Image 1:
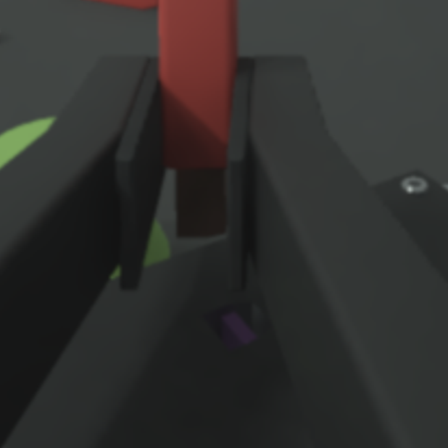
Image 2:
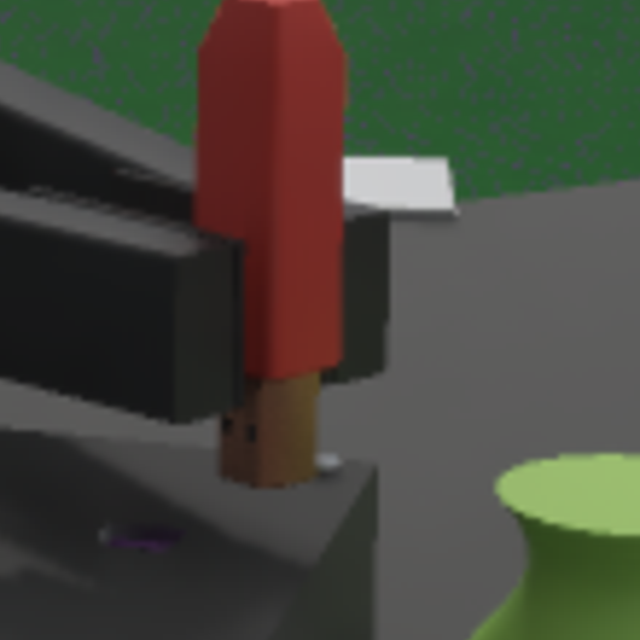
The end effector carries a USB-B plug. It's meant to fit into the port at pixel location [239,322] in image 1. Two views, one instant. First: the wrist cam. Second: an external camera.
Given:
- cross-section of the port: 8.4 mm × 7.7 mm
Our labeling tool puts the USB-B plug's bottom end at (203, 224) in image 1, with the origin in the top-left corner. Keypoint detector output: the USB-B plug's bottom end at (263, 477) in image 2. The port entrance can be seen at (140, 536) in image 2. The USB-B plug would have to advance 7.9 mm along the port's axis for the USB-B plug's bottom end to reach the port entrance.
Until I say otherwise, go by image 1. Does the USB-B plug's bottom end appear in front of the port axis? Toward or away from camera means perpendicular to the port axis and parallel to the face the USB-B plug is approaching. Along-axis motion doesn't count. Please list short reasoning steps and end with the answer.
Image 1: leading end at (203, 224), port at (239, 322)
Image 2: leading end at (263, 477), port at (140, 536)
Let g be the gap along the axis, d the offset away from image 1's camera, and s the offset to the right in image 1
s ≈ -5.1 mm
In image 1 it looks 13.5 mm out along the axis: 0.8 g + 0.6 d + 0.01 s = 13.5
In image 2 it looks 6.3 mm out along the axis: 0.95 g - 0.2 d - 0.23 s = 6.3
Solving: g = 7.9 mm, d = 12.0 mm
=> No

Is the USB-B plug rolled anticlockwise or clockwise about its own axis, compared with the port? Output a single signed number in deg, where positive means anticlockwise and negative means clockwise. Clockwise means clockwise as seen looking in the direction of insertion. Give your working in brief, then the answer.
Across its leading end, its midline runs from (179, 224) to (227, 224)
Matched to the port, that would run from (181, 231) to (224, 217)
So it's rolled about 32° clockwise
=> -32
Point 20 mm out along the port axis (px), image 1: (238, 191)
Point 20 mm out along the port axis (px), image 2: (142, 348)
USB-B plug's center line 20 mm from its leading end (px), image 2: (266, 286)
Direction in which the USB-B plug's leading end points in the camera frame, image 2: [0.00, 0.99, 0.15]
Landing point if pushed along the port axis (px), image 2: (261, 552)
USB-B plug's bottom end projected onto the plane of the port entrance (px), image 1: (203, 271)
